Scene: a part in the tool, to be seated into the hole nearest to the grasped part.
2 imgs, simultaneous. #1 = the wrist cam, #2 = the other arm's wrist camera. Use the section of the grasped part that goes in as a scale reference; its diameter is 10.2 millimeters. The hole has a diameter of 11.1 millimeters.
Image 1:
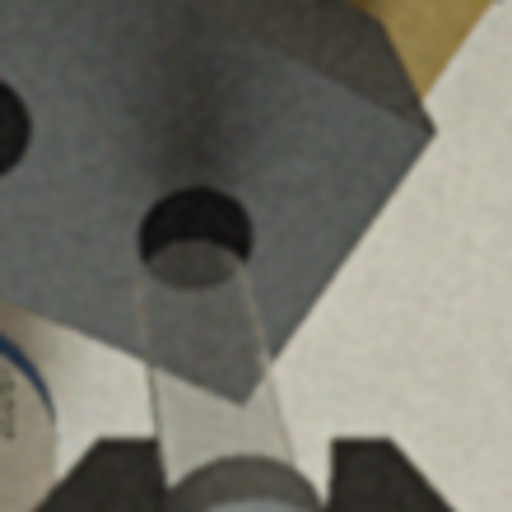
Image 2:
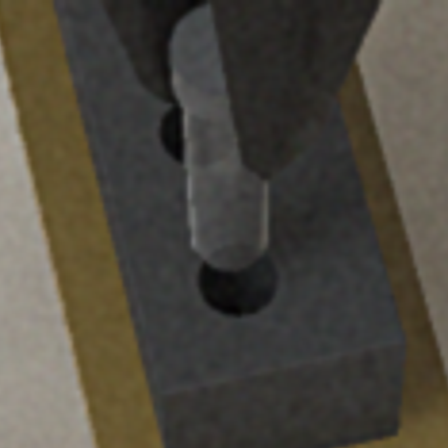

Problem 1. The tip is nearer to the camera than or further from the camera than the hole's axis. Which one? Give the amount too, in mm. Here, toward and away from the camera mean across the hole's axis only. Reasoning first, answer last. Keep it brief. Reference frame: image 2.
Image 2: tip at [229, 239], hole at [238, 280]
Image 1: tip at [191, 287], hole at [195, 239]
Let g be the gap along the axis, d the offset away from image 2's camera, and s the offset to the right in image 2
s ≈ -0.8 mm
In image 2 it looks 5.3 mm out along the axis: 0.5 g + 0.86 d = 5.3
In image 1 it looks 4.1 mm out along the axis: 0.49 g - 0.68 d - 0.55 s = 4.1
Solving: g = 8.9 mm, d = 1.0 mm
Final answer: further, 1.0 mm
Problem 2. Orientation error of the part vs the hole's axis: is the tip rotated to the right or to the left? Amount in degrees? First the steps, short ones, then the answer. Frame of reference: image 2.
Tip at [229, 239]
30 mm back along its center line: [225, 100]
If it were straight, that would be at [220, 101]
The difference has a component of 5.1 px to the right
At about 8.42 px/mm, that's 5.1 / 8.42 = 0.6 mm
Its tail end leans asin(0.6 / 30) = 1° that way, so its tip points to the left
Final answer: left, 1°
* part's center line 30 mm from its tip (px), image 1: [233, 489]
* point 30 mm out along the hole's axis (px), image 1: [232, 426]
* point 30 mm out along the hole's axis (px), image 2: [229, 151]
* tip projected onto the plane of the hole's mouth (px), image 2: [232, 274]
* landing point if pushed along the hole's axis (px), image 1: [182, 239]
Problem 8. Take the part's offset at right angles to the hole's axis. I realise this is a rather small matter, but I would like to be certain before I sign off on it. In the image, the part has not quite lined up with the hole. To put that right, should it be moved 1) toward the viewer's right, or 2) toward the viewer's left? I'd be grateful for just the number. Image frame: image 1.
1
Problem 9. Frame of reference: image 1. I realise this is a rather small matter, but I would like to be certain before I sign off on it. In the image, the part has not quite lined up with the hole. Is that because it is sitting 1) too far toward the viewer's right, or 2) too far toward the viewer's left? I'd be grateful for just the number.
2
